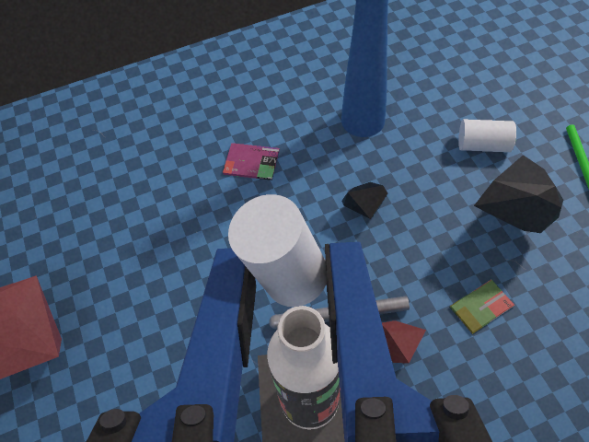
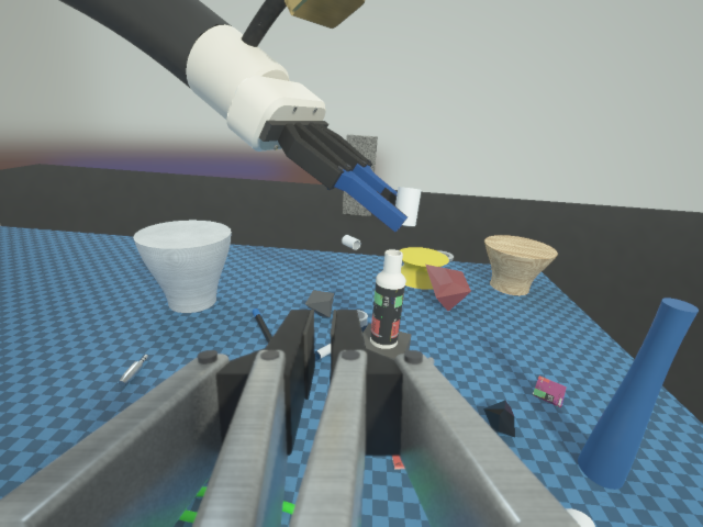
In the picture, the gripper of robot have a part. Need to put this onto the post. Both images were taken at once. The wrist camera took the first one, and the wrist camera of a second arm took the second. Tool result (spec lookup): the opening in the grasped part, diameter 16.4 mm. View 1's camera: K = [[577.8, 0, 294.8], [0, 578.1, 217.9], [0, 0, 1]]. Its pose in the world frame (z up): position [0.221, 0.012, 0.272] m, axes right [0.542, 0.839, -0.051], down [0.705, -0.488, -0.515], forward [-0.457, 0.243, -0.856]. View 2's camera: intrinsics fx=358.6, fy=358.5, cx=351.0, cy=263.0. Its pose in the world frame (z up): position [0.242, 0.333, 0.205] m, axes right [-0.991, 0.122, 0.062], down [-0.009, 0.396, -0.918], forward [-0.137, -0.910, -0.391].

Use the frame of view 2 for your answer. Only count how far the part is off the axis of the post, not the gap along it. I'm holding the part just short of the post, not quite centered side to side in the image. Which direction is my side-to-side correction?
Leftward.
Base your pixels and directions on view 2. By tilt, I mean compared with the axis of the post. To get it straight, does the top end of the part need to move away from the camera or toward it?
Toward
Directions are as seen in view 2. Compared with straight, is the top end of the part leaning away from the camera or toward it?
Away
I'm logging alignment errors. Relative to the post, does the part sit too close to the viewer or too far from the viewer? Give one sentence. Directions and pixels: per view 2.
It sits too close to the viewer.
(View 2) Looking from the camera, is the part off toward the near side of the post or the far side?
Near side
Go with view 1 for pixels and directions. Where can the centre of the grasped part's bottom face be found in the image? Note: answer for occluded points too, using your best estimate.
x=296, y=276
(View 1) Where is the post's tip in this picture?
x=301, y=328
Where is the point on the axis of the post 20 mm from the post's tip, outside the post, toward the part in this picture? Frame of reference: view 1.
x=298, y=304
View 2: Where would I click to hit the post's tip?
x=394, y=252
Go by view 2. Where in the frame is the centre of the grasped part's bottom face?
x=404, y=224
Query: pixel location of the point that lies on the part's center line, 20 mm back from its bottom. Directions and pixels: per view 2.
x=407, y=201
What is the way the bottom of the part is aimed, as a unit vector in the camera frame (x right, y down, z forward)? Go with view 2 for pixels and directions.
[-0.13, 0.97, 0.20]
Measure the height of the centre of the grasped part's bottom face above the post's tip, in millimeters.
27 mm
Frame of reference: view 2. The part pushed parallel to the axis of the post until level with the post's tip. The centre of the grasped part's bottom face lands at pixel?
x=400, y=254
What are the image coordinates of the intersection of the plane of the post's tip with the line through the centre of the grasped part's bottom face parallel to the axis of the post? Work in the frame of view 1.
x=300, y=311
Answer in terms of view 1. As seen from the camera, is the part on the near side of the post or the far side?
far
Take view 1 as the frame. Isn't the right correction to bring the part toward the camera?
Yes
